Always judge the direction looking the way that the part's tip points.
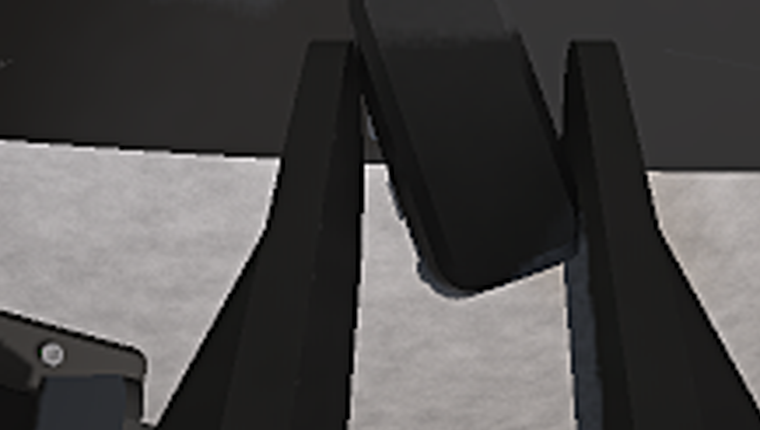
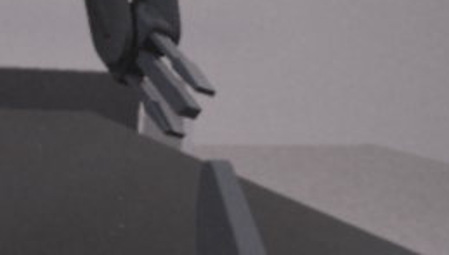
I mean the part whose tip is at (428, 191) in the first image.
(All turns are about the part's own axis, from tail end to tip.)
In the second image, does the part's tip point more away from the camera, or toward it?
Toward
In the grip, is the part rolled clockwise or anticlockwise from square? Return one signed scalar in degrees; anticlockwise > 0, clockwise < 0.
+20
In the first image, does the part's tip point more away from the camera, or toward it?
Away
